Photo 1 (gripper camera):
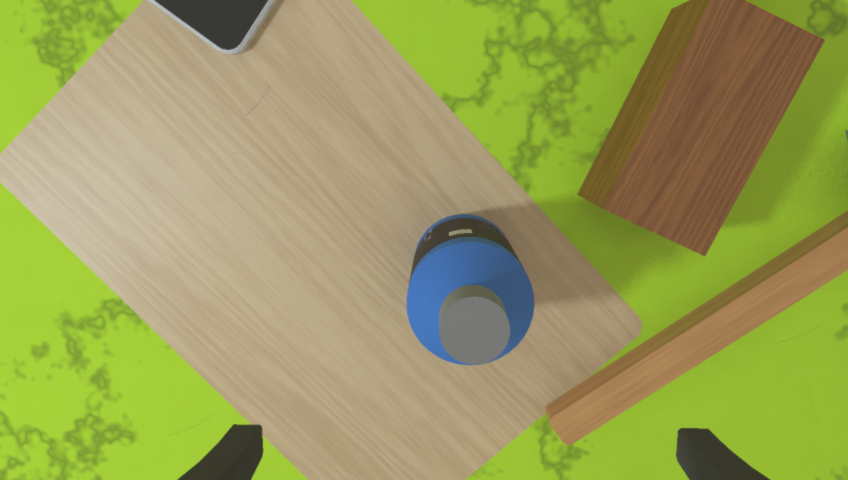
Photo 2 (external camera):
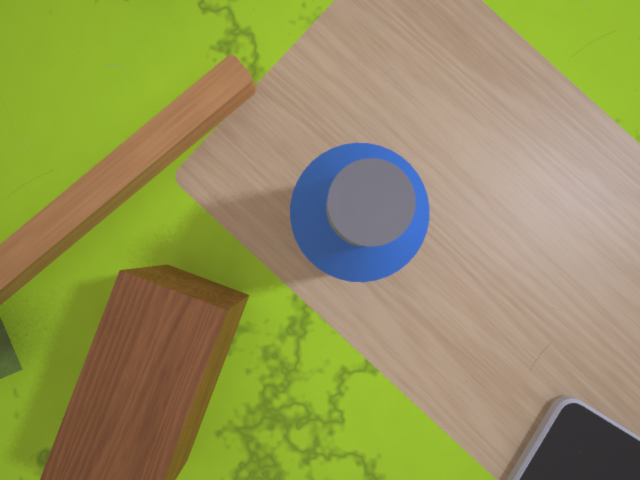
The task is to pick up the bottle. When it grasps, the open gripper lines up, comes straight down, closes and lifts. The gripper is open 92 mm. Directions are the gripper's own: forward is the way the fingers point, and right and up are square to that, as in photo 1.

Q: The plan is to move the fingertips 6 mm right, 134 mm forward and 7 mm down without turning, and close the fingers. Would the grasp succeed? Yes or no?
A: Yes
